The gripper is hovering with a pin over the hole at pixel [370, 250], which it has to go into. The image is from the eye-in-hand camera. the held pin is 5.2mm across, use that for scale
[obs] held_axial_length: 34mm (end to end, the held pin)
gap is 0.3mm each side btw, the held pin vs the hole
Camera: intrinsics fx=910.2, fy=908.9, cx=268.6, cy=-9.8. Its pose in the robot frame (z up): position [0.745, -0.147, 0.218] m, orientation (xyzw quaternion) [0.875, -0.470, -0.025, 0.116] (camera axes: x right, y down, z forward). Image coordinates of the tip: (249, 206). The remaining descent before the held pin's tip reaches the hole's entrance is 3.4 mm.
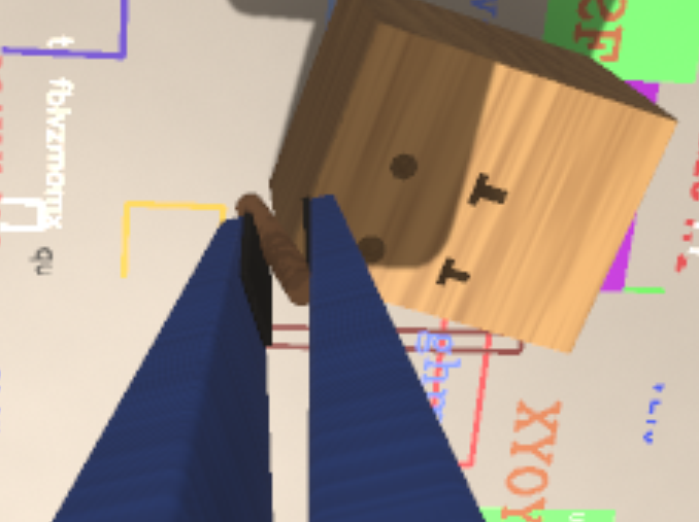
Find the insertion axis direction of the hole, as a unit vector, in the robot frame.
[0.00, 0.00, -1.00]

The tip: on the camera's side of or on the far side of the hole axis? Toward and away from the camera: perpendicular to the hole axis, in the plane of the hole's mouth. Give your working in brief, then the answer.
Tip at (249, 206), hole at (370, 250)
Gap along the axis ≈ 3.4 mm
Pushed straight in, it lands at (248, 198)
Its miss has a component of 78.2 px towards the camera
Scale that way ≈ 4.94 px/mm
Offset = 78.2 / 4.94 = 15.8 mm
=> Camera's side

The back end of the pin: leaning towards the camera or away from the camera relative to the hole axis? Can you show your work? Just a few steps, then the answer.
Tip at (249, 206)
30 mm back along its center line: (296, 277)
If it were straight, that would be at (259, 300)
The difference has a component of 11.2 px towards the camera
At about 6.11 px/mm, that's 11.2 / 6.11 = 1.8 mm
Its back end leans asin(1.8 / 30) = 3° that way, so its tip points away from the camera
=> Towards

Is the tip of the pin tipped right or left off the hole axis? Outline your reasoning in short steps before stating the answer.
Tip at (249, 206)
30 mm back along its center line: (296, 277)
If it were straight, that would be at (259, 300)
The difference has a component of 41.6 px right
At about 6.83 px/mm, that's 41.6 / 6.83 = 6.1 mm
Its back end leans asin(6.1 / 30) = 12° that way, so its tip points left
=> Left

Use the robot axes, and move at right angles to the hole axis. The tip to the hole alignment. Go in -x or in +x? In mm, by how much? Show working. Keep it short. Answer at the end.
Move right ≈ 19.6 mm, along [0.72, -0.69, 0.00]
Move away from the camera ≈ 15.8 mm, along [-0.69, -0.72, 0.00]
x: 19.6 × 0.72 + 15.8 × -0.69 = 3.2 mm
=> +x, 3.2 mm

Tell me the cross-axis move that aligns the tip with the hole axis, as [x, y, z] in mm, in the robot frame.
[3.3, -25.0, 0.0]
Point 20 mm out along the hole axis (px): (391, 310)
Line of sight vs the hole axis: 31°
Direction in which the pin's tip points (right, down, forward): [-0.25, -0.12, 0.96]
